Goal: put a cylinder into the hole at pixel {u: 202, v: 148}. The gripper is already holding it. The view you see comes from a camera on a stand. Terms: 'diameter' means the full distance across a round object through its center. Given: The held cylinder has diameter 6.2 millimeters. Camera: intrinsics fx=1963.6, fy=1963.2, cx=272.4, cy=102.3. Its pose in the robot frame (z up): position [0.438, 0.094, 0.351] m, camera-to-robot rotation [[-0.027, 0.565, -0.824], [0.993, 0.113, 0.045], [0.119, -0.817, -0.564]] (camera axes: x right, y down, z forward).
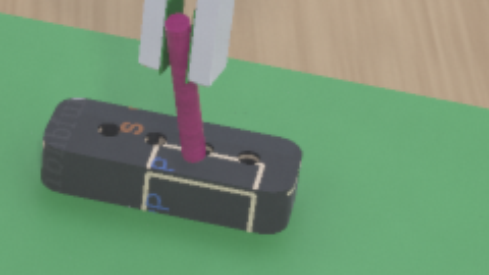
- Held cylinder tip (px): [194, 153]
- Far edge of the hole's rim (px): [203, 141]
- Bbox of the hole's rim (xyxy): [190, 141, 214, 155]
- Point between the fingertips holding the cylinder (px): [181, 69]
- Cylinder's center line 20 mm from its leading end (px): [187, 103]
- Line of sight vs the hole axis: 54°
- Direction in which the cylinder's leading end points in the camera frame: [0.05, 0.65, 0.76]
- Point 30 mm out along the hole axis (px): [213, 56]
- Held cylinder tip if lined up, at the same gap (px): [206, 113]
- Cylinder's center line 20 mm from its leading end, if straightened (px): [201, 89]
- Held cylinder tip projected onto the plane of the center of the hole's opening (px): [189, 188]
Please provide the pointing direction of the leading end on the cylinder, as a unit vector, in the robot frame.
[-0.26, 0.16, -0.95]
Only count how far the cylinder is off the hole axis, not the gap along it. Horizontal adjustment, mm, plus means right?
2.0 mm
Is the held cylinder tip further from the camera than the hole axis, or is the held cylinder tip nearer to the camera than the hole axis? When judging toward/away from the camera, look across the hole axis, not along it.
Nearer
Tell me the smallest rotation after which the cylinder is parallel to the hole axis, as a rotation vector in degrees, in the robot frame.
[-9, -15, 0]
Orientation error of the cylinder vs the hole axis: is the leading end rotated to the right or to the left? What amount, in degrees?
9° right
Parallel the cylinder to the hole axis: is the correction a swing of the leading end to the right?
No
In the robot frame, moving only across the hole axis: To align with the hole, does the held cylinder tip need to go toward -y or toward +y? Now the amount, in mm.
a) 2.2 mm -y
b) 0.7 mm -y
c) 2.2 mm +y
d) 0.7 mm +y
c
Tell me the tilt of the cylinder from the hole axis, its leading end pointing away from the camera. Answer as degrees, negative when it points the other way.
15
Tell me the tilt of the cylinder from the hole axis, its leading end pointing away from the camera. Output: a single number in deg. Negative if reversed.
15
